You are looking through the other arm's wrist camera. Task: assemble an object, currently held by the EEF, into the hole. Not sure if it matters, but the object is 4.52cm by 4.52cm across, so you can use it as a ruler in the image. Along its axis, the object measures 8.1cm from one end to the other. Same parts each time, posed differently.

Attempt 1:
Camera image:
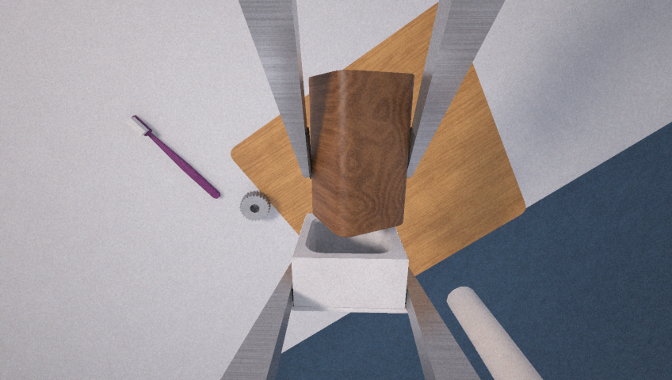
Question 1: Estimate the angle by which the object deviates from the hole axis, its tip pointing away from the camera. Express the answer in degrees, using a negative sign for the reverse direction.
-1

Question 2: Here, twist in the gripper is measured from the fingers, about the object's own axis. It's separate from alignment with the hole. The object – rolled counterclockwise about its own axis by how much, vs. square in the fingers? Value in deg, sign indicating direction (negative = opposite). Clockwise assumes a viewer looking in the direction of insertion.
26

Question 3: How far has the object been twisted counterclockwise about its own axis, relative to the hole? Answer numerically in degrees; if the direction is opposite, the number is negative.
28

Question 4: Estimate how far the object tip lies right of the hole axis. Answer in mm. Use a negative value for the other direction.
4.4

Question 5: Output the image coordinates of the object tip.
(356, 217)

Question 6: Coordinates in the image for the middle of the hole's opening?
(348, 232)

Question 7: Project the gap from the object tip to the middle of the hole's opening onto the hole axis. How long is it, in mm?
10.5 mm

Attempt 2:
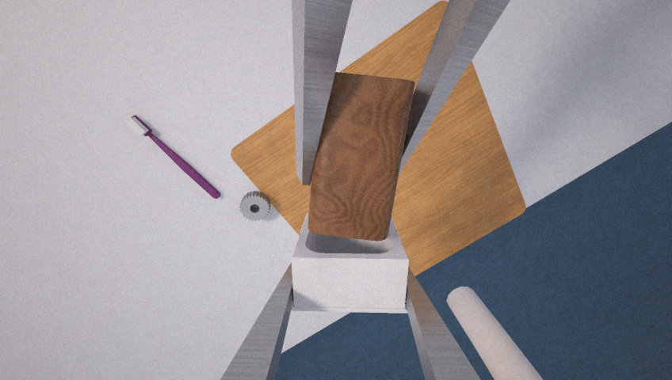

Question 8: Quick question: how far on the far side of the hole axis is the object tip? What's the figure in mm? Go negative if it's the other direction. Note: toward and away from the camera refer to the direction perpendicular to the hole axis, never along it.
-2.6

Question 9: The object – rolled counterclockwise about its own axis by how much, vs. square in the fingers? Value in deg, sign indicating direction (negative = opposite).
-30

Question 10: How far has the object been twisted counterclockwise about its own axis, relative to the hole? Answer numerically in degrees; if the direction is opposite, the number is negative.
0

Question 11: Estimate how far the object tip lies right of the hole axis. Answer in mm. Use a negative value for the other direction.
-1.0

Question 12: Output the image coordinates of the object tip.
(347, 220)

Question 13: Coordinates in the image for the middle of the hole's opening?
(348, 232)

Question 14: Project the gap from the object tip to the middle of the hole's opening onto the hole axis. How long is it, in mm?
9.0 mm

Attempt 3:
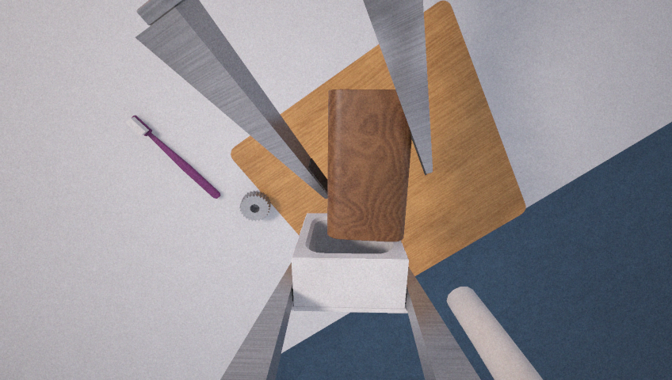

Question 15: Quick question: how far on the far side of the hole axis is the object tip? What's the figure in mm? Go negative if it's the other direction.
5.6

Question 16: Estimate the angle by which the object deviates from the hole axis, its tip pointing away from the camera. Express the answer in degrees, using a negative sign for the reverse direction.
-3

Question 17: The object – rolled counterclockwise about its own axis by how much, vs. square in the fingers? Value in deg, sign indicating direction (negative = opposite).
15

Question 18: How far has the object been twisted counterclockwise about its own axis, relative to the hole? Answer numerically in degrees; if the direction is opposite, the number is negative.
-3

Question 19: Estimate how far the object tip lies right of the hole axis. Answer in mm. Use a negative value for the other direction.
10.0

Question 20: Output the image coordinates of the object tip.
(364, 225)

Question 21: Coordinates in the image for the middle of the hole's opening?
(348, 232)

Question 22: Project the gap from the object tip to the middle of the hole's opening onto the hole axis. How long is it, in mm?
2.1 mm

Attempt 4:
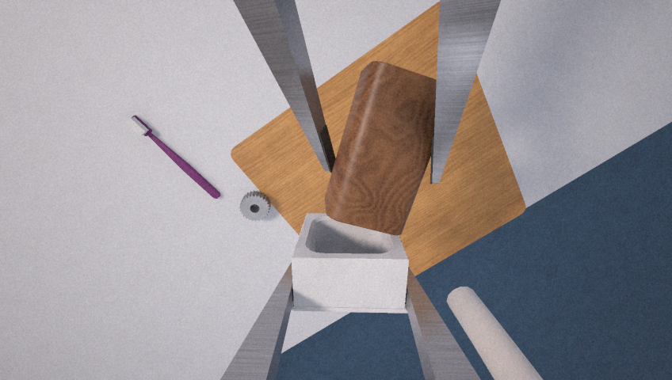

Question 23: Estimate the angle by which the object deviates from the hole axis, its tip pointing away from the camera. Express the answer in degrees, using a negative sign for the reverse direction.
-4

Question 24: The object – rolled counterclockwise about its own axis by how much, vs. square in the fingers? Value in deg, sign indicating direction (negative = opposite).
30

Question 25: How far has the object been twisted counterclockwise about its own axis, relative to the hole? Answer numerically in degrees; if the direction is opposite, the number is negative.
5

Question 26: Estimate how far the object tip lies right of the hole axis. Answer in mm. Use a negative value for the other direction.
6.8

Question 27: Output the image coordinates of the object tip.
(360, 213)

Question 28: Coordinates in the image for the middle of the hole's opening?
(348, 232)

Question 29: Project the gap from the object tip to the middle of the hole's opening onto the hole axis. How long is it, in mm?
12.5 mm

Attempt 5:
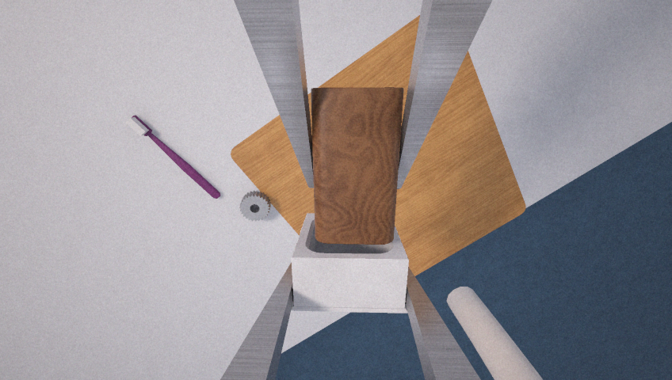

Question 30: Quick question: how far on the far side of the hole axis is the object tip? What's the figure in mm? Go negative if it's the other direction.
0.3

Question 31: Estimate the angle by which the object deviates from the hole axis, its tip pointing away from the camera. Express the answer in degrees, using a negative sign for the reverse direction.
0

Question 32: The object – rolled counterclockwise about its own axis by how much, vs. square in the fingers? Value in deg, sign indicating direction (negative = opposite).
0

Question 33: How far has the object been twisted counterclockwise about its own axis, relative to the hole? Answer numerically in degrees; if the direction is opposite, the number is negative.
-1

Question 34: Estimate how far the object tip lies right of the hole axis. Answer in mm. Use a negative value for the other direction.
2.9

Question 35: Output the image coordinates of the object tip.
(353, 226)

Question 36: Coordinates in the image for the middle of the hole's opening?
(348, 232)

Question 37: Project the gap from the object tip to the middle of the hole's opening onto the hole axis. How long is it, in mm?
3.8 mm

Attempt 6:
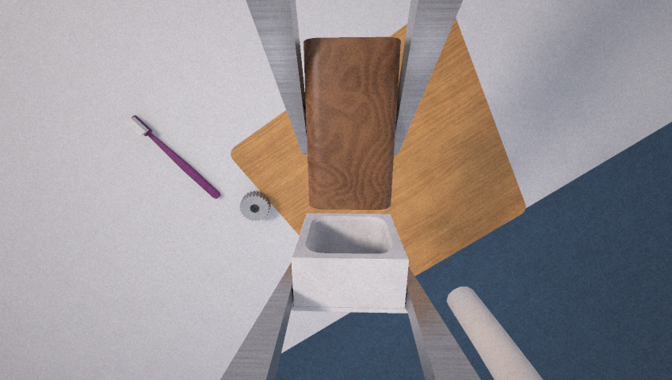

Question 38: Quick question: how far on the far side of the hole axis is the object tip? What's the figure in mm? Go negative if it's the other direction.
0.0

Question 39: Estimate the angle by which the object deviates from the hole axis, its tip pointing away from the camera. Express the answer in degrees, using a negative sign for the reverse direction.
0

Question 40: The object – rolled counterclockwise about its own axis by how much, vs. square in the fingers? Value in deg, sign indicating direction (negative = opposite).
0

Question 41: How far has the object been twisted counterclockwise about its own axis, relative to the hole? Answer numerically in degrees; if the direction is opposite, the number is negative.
0

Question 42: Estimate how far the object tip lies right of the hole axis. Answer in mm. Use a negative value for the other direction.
0.0

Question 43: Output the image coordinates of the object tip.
(349, 195)

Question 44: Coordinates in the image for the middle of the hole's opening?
(348, 232)

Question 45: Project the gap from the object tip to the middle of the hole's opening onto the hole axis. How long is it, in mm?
24.3 mm

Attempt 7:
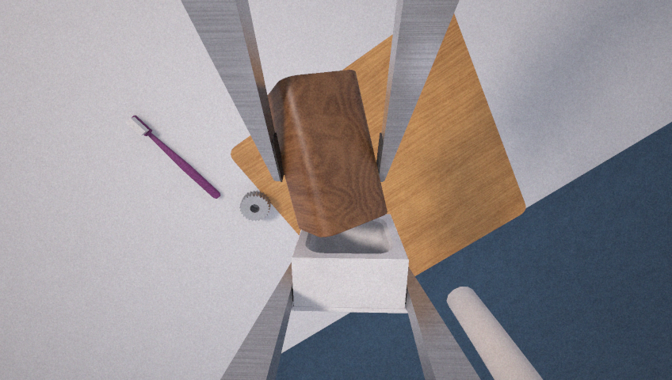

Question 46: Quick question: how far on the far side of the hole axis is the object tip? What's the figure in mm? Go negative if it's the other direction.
-2.7

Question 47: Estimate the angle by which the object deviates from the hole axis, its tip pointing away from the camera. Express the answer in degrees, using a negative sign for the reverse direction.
-9

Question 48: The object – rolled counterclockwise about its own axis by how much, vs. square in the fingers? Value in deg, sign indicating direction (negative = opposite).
30

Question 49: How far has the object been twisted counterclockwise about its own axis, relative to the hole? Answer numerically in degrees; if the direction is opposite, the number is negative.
31

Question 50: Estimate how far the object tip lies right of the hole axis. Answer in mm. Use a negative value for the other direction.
-4.7

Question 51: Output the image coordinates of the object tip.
(341, 220)

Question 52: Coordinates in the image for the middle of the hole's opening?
(348, 232)

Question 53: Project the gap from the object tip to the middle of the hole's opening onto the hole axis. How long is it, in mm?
9.3 mm

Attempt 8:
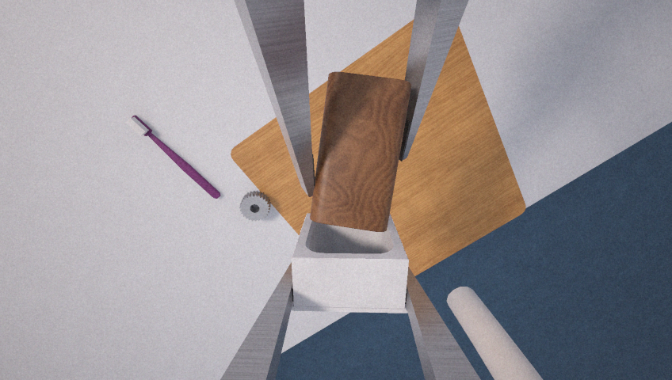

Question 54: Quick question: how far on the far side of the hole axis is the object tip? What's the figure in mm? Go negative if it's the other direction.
2.9

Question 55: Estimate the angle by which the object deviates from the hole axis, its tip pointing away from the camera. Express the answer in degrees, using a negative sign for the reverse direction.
-10

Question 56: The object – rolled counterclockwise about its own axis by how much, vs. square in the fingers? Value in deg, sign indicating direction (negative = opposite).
-31

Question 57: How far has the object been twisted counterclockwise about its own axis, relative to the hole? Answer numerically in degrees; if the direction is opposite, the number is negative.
-3

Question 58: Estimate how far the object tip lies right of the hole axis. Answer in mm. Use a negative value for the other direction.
-0.3

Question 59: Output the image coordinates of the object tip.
(348, 218)

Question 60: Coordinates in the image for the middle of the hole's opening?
(348, 232)

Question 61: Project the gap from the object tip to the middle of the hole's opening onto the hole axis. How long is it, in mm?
8.2 mm
